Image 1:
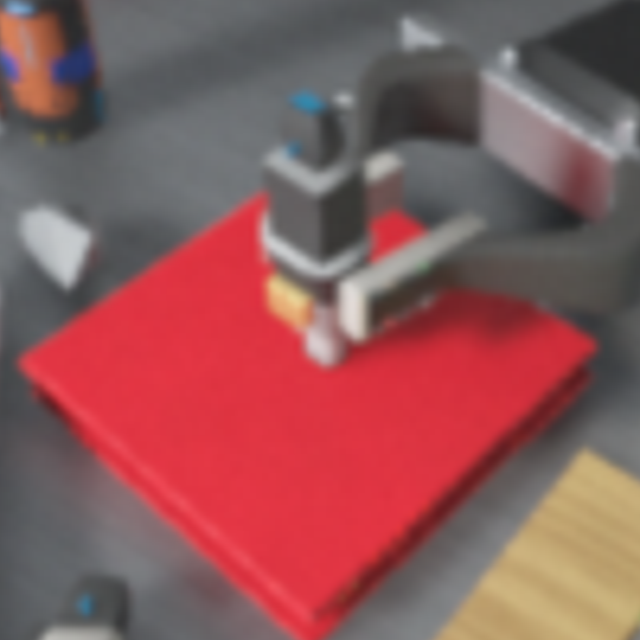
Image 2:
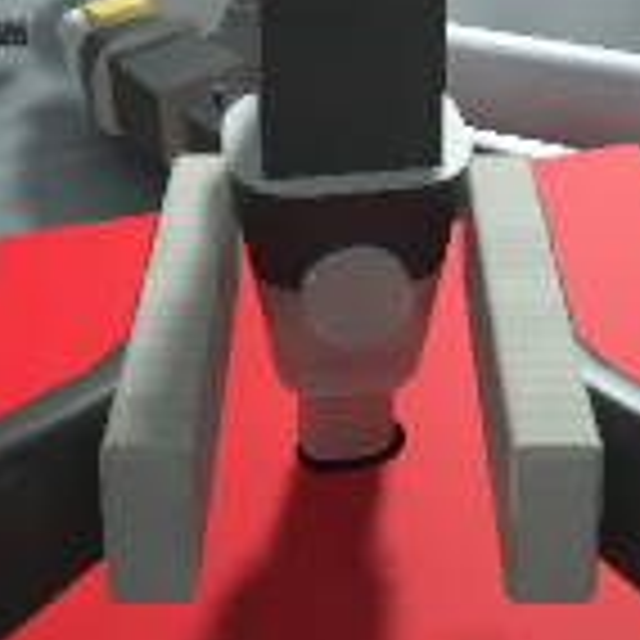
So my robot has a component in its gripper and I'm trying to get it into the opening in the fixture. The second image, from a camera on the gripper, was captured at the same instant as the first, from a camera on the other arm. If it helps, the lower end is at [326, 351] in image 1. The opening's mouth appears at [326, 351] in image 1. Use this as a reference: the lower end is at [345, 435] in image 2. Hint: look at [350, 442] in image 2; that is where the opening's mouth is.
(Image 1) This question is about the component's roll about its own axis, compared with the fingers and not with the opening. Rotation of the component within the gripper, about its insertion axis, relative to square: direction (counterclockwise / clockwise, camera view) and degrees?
counterclockwise, 7°
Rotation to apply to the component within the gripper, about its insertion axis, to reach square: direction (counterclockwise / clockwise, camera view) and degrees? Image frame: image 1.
clockwise, 7°
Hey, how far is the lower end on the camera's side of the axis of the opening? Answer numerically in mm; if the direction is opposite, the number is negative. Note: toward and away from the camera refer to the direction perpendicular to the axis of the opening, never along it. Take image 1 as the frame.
0
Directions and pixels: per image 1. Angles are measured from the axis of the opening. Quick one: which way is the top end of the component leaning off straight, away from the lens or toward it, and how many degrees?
Away from the lens, 6°
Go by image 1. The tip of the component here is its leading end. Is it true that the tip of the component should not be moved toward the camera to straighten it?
Yes
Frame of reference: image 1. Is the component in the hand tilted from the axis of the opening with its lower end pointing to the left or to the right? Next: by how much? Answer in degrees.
0 deg
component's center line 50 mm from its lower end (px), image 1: [312, 144]
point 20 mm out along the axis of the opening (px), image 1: [322, 282]
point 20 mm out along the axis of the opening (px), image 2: [331, 234]
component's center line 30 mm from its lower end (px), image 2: [344, 126]
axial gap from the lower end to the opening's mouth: 0 mm
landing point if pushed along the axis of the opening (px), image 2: [346, 440]
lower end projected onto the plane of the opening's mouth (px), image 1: [326, 353]
